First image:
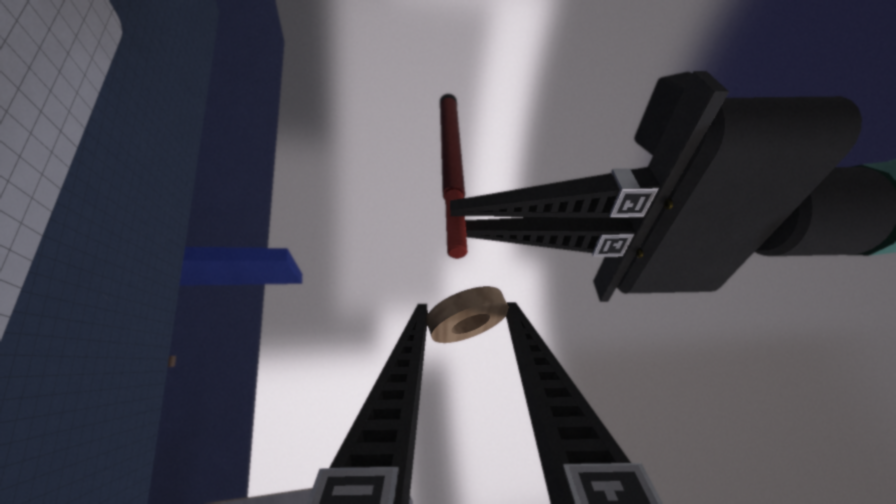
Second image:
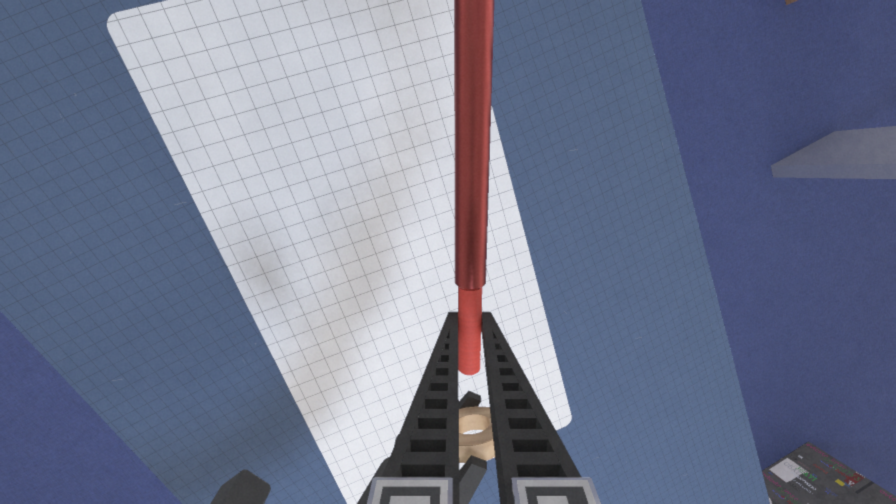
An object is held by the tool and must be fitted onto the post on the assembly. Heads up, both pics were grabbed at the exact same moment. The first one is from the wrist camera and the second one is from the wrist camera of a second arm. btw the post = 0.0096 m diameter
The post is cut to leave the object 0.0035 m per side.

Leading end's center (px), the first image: (464, 307)
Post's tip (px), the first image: (457, 253)
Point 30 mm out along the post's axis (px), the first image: (460, 309)
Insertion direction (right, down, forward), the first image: [-0.04, -0.76, 0.65]
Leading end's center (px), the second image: (471, 423)
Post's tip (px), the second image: (469, 369)
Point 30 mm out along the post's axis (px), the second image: (468, 424)
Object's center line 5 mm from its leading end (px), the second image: (473, 434)
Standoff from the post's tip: 28.3 mm
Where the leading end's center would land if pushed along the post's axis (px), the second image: (472, 372)
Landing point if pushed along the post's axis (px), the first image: (460, 255)
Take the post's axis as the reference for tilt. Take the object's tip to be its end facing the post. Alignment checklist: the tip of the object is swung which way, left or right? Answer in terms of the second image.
left
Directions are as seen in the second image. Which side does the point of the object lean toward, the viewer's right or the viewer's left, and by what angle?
The viewer's left, 8°
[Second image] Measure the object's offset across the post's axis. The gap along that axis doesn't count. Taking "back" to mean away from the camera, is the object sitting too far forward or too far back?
too far forward
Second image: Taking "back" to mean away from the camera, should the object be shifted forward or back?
back
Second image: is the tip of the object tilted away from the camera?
yes
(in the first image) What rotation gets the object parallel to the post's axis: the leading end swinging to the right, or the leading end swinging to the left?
Right
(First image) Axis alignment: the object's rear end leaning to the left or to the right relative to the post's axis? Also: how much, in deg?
16° right
